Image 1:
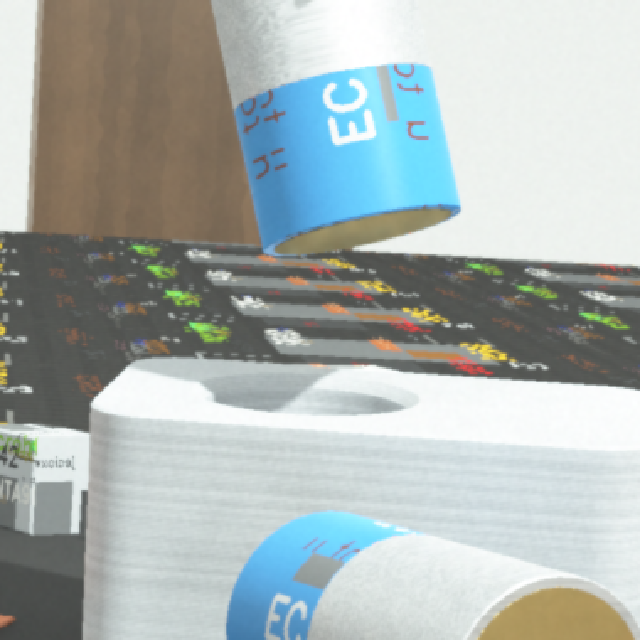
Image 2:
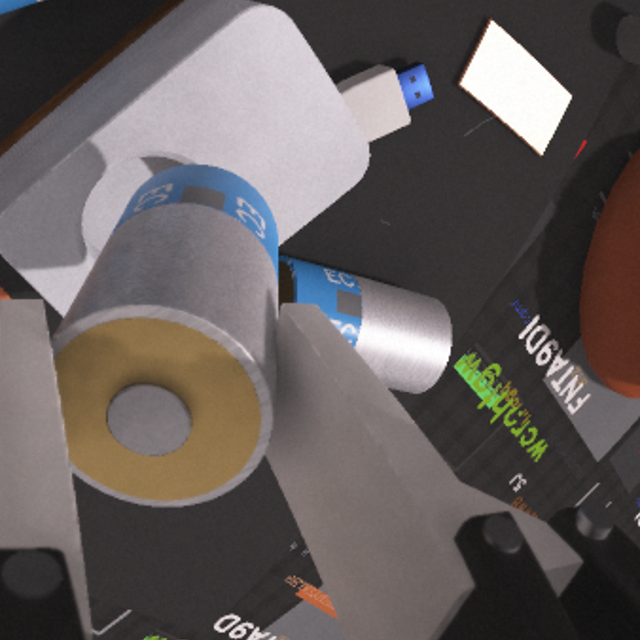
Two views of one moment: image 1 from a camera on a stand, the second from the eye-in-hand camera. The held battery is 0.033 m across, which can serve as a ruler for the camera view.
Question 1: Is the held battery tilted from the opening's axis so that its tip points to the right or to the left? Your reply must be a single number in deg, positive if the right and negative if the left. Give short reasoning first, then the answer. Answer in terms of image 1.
Tip at (363, 232)
30 mm back along its center line: (325, 53)
If it were straight, that would be at (372, 47)
The difference has a component of 47.2 px to the left
At about 6.18 px/mm, that's 47.2 / 6.18 = 7.6 mm
Its rear end leans asin(7.6 / 30) = 15° that way, so its tip points to the right
Answer: 15
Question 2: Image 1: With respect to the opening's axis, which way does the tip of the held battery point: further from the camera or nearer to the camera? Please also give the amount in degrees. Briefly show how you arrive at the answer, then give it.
If it were straight, the held battery would be seen about 82° from end-on
It's seen about 98° from end-on
Its rear end leans 98 - 82 = 16° further from the camera, so its tip points nearer to the camera
Answer: nearer, 16°
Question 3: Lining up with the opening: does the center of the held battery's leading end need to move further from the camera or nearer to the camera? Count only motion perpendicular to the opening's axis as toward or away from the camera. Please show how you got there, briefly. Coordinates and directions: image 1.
Image 1: tip at (363, 232), opening at (306, 393)
Image 2: tip at (199, 240), opening at (151, 224)
Let g be the gap along the axis, d the offset away from image 1's camera, and s the offset to the right in image 1
s ≈ 7.9 mm
In image 1 it looks 26.7 mm out along the axis: 0.98 g + 0.18 d = 26.7
In image 2 it looks 7.7 mm out along the axis: 0.44 g - 0.87 d - 0.24 s = 7.7
Solving: g = 26.8 mm, d = 2.5 mm
Answer: nearer
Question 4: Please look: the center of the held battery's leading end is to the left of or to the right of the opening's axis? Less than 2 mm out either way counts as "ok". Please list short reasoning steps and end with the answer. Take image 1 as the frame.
Tip at (363, 232), opening at (306, 393)
Gap along the axis ≈ 26.7 mm
Pushed straight in, it lands at (354, 393)
Its miss has a component of 48.5 px to the right
Scale that way ≈ 6.1 px/mm
Offset = 48.5 / 6.1 = 8.0 mm
Answer: right
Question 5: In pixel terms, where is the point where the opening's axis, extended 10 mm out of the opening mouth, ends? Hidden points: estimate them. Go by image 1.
(309, 333)
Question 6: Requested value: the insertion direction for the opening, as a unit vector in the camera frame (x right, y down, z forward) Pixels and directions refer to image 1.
[-0.05, 0.98, 0.21]
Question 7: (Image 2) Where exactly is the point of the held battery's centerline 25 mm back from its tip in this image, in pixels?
(184, 295)
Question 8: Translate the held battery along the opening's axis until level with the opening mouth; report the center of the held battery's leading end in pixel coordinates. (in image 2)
(167, 196)
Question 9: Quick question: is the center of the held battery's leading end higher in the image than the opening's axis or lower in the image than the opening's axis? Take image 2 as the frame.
higher
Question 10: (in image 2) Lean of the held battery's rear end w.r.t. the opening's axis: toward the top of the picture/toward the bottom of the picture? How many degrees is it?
down, 1°
